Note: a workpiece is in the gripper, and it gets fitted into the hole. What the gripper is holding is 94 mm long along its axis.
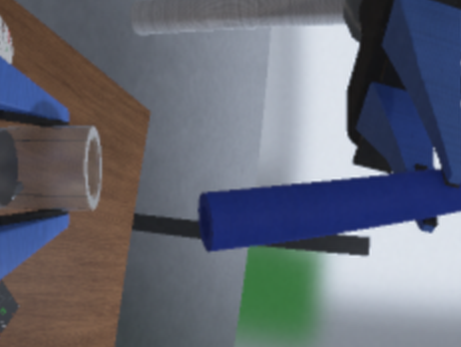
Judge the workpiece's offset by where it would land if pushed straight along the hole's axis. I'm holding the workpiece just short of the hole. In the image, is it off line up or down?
down
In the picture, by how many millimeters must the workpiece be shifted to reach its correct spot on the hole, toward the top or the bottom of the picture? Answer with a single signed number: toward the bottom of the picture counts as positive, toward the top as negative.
-14.0 mm
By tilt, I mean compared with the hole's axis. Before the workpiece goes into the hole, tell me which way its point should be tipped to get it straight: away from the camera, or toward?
Away
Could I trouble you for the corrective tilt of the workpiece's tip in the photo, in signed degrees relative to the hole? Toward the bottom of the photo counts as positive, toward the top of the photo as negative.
-5.0°
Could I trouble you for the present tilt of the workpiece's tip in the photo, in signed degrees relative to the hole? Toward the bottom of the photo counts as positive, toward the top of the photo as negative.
+5.0°
